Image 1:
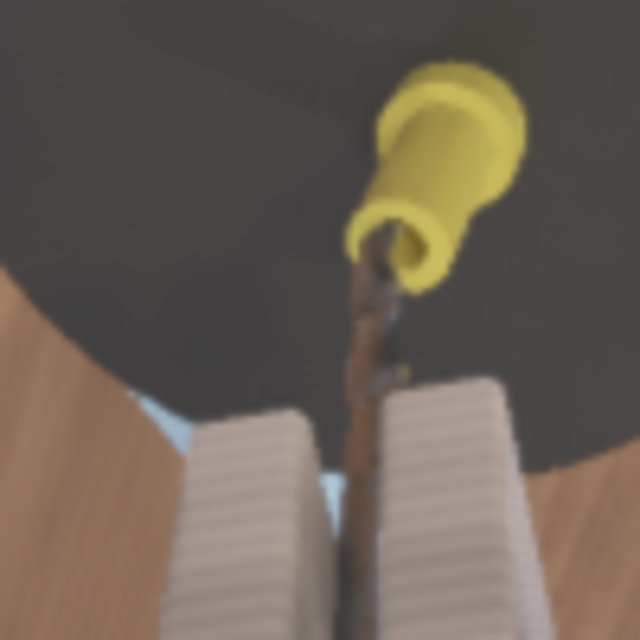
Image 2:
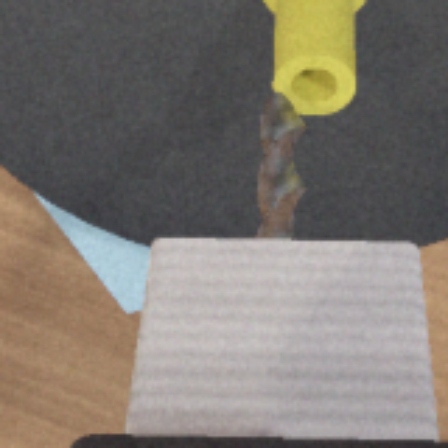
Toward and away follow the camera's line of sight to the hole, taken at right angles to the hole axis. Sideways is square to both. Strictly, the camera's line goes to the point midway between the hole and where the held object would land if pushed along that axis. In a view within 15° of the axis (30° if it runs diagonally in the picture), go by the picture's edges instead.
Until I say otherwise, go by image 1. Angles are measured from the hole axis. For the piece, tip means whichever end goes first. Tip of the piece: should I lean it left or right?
Right.

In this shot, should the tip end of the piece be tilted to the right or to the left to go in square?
It should be tilted to the right.

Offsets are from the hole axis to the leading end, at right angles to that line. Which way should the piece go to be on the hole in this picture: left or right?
right

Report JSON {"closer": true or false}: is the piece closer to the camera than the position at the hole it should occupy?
{"closer": true}

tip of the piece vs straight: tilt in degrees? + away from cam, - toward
+8°

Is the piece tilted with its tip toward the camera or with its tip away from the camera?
It's tilted 8° with its tip away from the camera.

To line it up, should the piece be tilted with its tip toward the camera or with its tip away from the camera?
Tilt it 8° with its tip toward the camera.
